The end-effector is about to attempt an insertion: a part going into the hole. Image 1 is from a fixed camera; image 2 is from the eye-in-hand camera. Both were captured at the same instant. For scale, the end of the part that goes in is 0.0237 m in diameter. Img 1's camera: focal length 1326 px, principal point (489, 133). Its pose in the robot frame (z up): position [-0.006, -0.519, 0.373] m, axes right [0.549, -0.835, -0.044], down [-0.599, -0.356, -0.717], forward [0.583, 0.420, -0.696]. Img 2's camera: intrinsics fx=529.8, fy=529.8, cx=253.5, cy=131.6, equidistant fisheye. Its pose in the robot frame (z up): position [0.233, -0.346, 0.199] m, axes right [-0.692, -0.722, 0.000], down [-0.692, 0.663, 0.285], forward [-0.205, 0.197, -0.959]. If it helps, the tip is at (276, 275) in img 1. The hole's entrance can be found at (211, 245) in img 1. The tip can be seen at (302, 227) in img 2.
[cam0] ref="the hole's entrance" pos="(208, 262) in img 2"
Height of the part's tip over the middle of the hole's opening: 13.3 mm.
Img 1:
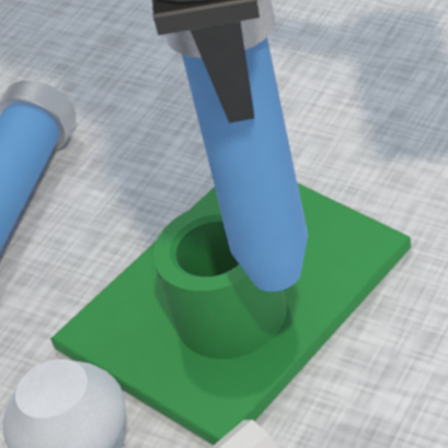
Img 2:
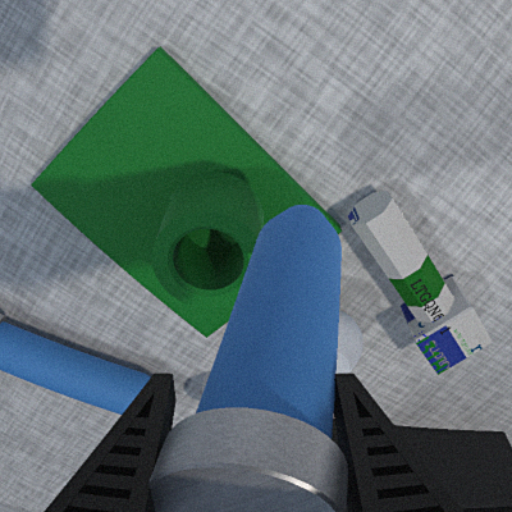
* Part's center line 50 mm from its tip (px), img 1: (247, 144)
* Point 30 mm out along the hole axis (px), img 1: (193, 183)
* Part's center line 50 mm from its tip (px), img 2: (283, 328)
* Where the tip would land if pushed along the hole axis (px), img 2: (299, 208)
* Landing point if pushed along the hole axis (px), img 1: (283, 302)
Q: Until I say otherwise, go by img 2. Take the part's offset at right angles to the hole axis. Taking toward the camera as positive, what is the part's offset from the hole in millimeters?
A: 20.6 mm
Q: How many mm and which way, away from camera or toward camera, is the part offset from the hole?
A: 20.6 mm toward the camera.
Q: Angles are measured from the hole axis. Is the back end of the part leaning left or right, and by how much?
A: Left, 9.5°
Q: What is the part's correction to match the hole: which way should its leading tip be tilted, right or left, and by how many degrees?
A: Left, 9.5 degrees
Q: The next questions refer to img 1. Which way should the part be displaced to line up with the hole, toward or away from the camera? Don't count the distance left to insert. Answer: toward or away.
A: away
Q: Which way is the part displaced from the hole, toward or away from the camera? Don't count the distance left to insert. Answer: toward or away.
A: toward
